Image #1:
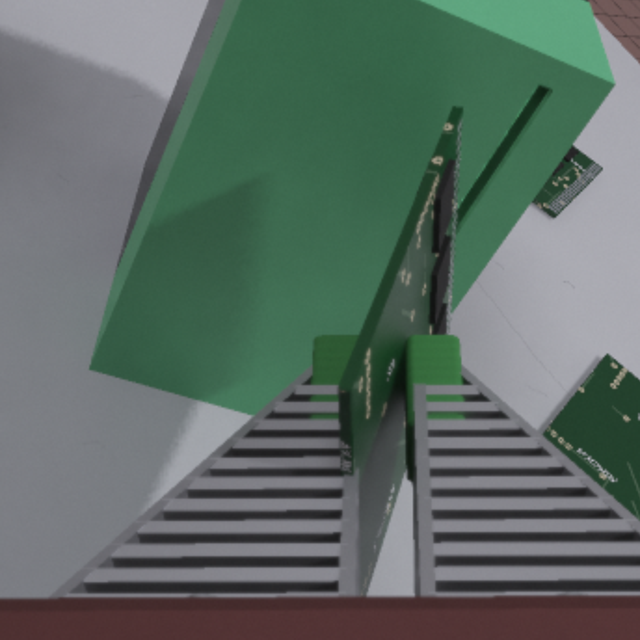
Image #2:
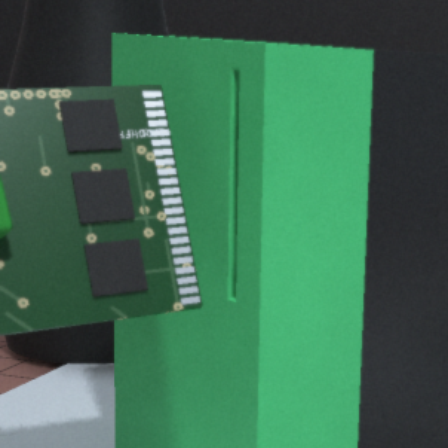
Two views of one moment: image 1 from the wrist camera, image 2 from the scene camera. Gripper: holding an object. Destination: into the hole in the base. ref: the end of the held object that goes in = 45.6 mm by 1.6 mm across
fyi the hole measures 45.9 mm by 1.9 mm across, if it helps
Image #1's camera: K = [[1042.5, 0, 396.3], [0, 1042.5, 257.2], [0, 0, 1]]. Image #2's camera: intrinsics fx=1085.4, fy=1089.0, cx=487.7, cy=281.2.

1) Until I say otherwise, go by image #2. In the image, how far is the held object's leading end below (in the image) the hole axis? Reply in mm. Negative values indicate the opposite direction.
+1
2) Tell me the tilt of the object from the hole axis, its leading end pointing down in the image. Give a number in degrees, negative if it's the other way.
-1.6
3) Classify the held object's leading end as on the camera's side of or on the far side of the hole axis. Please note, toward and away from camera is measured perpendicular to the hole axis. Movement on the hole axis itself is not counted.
far side
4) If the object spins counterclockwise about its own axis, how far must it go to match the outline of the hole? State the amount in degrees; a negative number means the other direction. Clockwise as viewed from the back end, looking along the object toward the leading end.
-25.2
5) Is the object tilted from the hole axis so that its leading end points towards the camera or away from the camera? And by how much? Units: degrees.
towards, 15.3°
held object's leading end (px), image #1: [451, 225]
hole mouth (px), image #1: [476, 192]
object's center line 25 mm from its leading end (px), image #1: [416, 324]
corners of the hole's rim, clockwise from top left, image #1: [539, 87], [549, 91], [422, 282], [412, 278]
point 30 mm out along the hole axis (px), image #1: [490, 314]
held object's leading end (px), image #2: [181, 195]
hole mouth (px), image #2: [233, 186]
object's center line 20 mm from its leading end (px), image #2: [75, 204]
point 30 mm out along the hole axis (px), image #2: [91, 194]
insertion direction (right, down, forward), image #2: [0.69, -0.11, 0.72]
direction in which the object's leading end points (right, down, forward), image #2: [0.85, -0.12, 0.51]
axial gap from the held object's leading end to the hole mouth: 9 mm
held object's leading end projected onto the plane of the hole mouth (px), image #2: [221, 193]
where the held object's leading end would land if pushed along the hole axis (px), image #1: [448, 191]
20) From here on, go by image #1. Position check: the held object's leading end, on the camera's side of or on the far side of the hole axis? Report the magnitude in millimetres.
camera's side, 1 mm
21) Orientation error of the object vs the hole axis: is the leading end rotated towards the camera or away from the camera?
away
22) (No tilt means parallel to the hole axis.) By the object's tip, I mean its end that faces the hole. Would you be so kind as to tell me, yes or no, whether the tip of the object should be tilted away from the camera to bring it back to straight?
No
